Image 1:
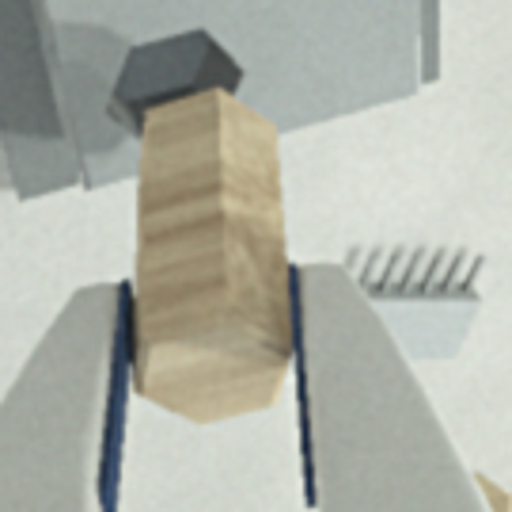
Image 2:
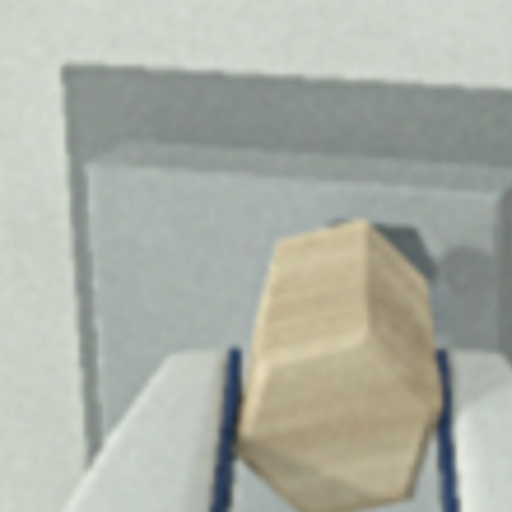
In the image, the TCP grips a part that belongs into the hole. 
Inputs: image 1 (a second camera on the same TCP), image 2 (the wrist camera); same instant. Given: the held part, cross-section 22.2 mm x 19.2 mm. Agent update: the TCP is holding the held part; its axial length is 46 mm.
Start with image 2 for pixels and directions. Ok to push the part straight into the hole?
Not yet. Swing the part's rear end 17° left, pivoting on its tip. Turn it 14° clockwise, as seen from its rear end. Move the part 1 mm right and 3 mm down in the image. Then push it straight in.
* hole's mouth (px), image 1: [175, 91]
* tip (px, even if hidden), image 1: [206, 142]
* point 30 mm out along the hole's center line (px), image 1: [236, 211]
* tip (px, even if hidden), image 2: [340, 298]
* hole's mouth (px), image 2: [373, 295]
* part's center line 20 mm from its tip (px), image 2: [339, 349]
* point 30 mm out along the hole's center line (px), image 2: [303, 369]
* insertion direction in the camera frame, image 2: [0.26, -0.36, 0.90]
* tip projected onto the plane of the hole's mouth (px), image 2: [364, 275]
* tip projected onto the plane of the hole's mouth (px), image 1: [186, 102]
